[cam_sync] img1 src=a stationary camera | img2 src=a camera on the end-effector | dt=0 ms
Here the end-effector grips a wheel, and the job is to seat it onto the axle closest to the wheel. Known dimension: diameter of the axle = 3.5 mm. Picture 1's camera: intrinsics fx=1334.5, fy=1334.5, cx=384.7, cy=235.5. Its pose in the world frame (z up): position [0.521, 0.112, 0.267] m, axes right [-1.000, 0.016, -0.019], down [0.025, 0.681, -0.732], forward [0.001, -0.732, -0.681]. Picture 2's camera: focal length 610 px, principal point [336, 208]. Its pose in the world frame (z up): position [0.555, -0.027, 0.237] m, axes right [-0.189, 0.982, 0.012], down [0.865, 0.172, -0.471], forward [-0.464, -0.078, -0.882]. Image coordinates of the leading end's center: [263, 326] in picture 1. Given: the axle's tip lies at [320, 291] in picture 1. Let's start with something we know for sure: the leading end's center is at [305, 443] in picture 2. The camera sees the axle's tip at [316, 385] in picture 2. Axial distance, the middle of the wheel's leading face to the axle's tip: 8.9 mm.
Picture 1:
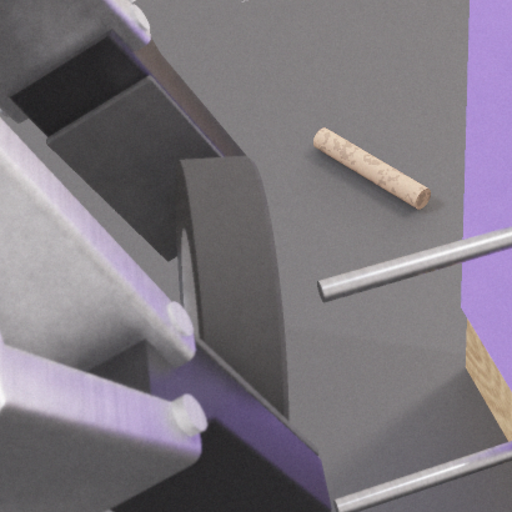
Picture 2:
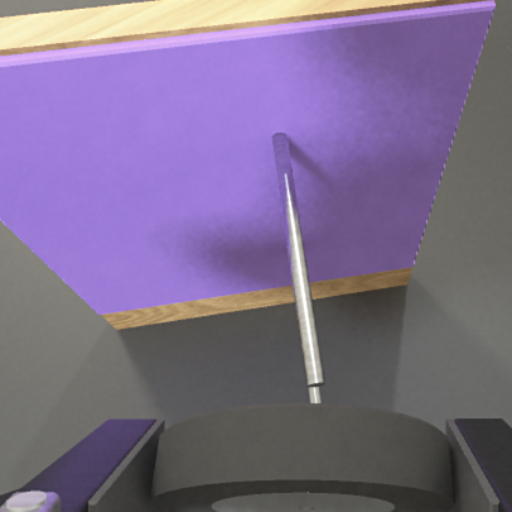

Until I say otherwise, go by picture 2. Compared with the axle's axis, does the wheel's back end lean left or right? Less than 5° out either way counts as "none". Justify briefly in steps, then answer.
Leading end at [305, 443]
10 mm back along its center line: [303, 500]
If it were straight, that would be at [312, 500]
The difference has a component of 9.0 px left
At about 5.48 px/mm, that's 9.0 / 5.48 = 1.6 mm
Its back end leans asin(1.6 / 10) = 9° that way, so its leading end points right
Final answer: Left
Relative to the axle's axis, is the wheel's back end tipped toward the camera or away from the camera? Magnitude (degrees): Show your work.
If it were straight, the wheel would be seen about 83° from end-on
It's seen about 77° from end-on
Its back end leans 83 - 77 = 6° toward the camera, so its leading end points away from the camera
Final answer: Toward, 6°
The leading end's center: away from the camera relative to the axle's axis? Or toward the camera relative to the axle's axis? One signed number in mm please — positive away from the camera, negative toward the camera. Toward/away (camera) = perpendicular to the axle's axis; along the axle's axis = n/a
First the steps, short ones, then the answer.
Picture 2: leading end at [305, 443], axle at [316, 385]
Picture 1: leading end at [263, 326], axle at [320, 291]
Let g be the gap along the axis, d the offset away from picture 2's camera, and s the offset to the right in picture 2
s ≈ -3.6 mm
In picture 2 it looks 10.3 mm out along the axis: 0.98 g + 0.21 d = 10.3
In picture 1 it looks 2.7 mm across the axis (down is positive): 0.69 d + 0.72 s = 2.7
Solving: g = 8.9 mm, d = 7.7 mm
Final answer: 7.7
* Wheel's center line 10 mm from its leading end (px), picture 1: [199, 332]
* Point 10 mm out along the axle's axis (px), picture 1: [259, 309]
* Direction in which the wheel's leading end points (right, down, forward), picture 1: [0.98, -0.08, 0.21]
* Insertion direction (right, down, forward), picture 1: [0.93, -0.26, 0.25]
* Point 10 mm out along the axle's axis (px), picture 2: [324, 440]
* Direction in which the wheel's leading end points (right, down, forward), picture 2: [0.00, -0.83, 0.56]
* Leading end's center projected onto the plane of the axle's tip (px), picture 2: [298, 396]
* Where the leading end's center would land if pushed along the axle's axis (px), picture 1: [316, 311]
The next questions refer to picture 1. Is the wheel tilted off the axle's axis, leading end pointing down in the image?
Yes
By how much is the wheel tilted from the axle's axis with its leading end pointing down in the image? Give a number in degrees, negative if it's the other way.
11
